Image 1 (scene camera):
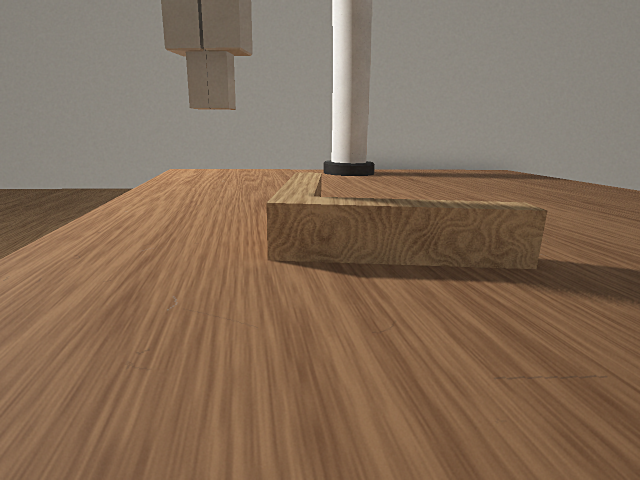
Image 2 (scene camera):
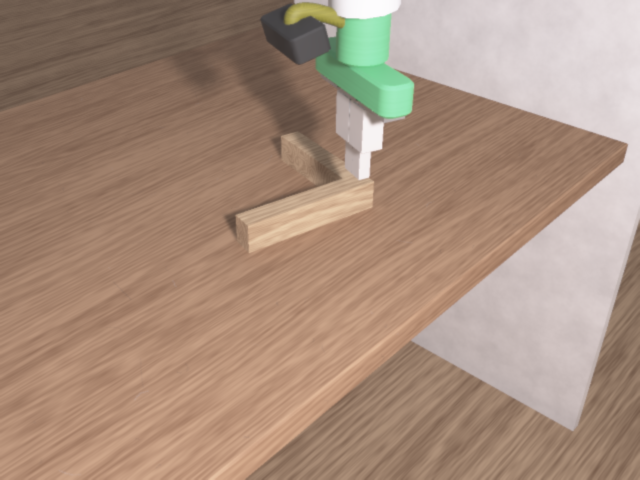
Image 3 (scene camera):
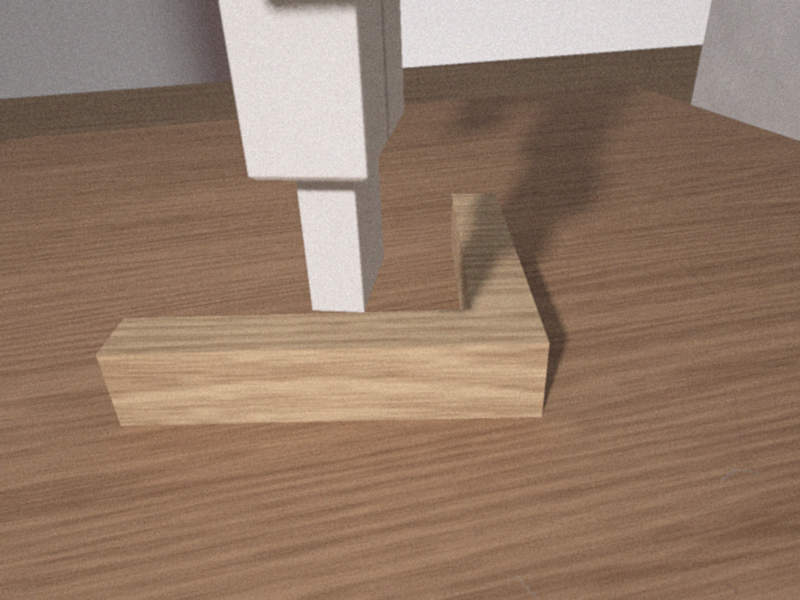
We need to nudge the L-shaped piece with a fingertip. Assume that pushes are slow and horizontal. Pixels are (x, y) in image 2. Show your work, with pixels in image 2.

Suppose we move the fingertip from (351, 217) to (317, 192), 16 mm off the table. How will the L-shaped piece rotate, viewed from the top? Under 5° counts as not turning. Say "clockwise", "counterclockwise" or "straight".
Center of mass: (312, 190)
Looking along the push, its line passes 1 mm right of the center of mass.
That leaves almost no lever to turn it.
Answer: straight
